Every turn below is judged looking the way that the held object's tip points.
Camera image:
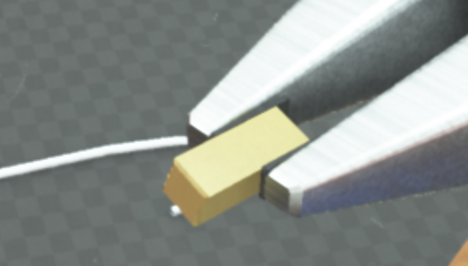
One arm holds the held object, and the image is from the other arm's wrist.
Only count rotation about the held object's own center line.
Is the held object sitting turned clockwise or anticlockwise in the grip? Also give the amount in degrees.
19° anticlockwise

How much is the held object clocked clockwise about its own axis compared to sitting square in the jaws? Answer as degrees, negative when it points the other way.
-19
